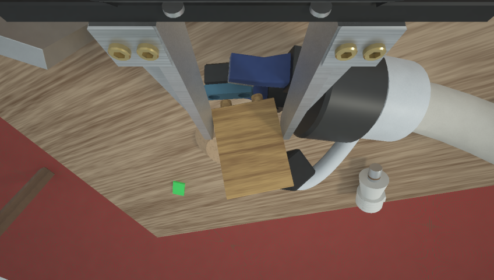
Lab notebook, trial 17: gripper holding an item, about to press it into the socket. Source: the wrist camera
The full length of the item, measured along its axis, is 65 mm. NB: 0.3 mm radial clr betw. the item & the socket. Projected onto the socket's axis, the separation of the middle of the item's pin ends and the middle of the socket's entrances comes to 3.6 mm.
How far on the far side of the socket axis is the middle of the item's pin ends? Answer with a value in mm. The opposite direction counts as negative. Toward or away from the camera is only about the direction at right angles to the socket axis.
-6.4
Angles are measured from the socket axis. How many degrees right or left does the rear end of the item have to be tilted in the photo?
10° left.
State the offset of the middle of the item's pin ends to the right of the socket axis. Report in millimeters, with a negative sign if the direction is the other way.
+8.4
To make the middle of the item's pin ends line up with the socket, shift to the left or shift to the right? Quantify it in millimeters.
8.4 mm left
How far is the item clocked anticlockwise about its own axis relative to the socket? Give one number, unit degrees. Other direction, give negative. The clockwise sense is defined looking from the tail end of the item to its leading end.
-8
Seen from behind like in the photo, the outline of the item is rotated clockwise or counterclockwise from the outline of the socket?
clockwise
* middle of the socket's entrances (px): [229, 96]
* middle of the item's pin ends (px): [240, 98]
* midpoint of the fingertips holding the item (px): [247, 130]
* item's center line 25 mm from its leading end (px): [247, 132]
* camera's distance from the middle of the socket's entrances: 18.2 cm
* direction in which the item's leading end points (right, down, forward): [-0.19, -0.96, 0.19]
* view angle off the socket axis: 70°
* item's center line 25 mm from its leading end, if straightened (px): [241, 133]
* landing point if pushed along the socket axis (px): [240, 93]
